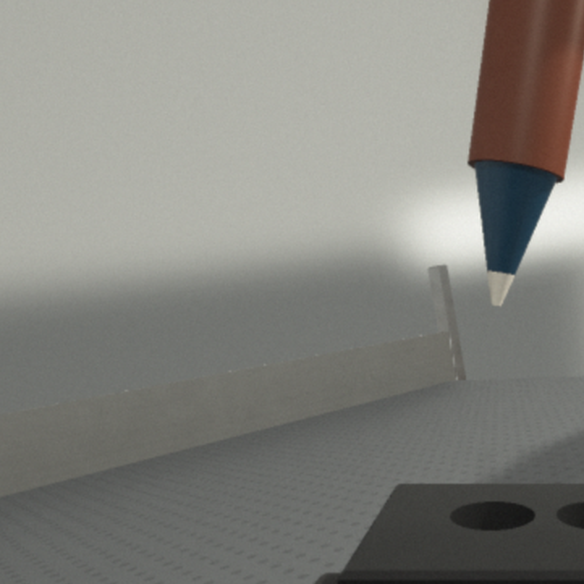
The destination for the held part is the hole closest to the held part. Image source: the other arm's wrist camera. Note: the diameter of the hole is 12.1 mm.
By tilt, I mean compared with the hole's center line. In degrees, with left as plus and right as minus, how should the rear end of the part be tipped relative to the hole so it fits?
+9°
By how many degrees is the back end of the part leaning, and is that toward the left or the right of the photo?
9°, toward the right.
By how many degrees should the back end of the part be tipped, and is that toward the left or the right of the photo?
9°, toward the left.
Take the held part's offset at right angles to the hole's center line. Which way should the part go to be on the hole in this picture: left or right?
left
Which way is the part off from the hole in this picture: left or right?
right
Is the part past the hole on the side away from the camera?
No
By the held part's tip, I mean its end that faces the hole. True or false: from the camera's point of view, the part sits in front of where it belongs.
True
